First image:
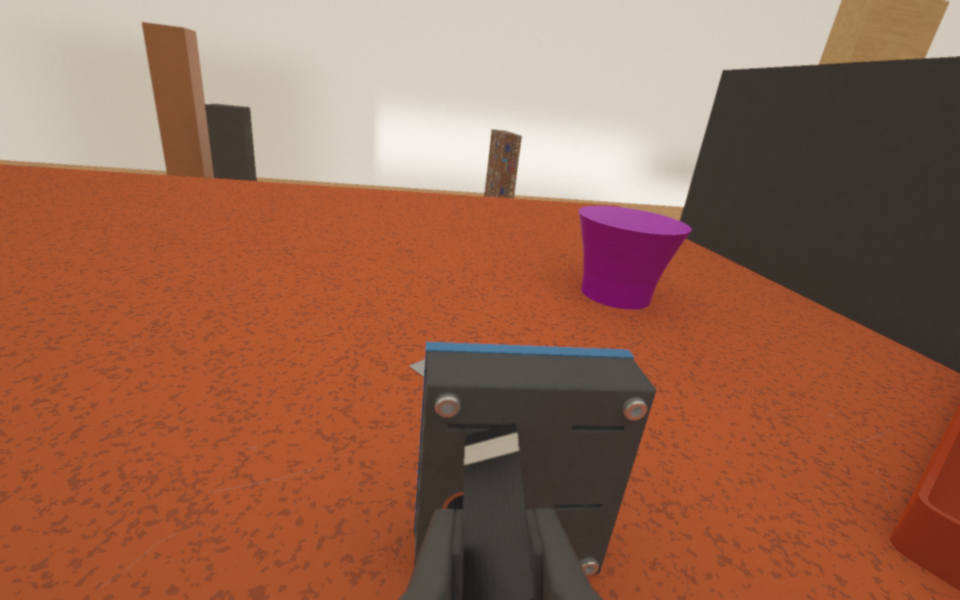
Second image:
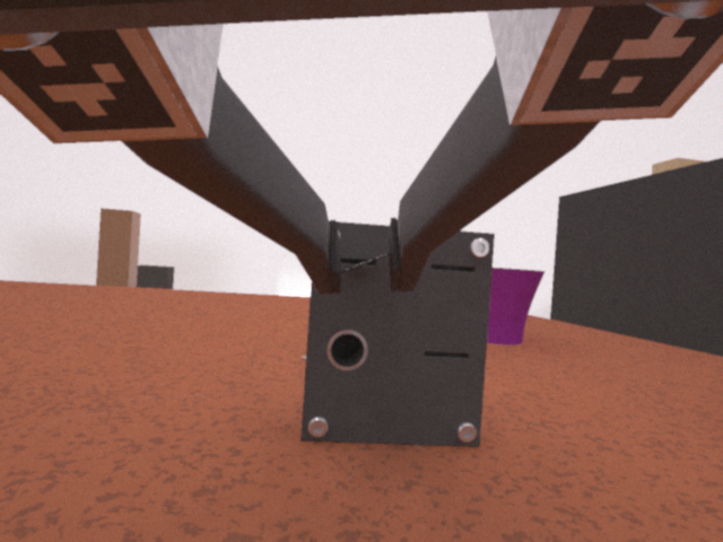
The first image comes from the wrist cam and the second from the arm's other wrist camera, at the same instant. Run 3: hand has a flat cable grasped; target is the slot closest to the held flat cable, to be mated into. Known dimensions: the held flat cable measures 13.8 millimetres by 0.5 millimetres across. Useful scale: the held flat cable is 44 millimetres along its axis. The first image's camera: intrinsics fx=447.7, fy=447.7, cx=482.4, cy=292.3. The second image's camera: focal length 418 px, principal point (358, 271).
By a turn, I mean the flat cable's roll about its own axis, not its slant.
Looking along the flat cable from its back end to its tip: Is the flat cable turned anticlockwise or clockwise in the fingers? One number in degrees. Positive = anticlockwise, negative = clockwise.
19
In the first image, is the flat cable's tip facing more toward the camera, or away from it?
Away
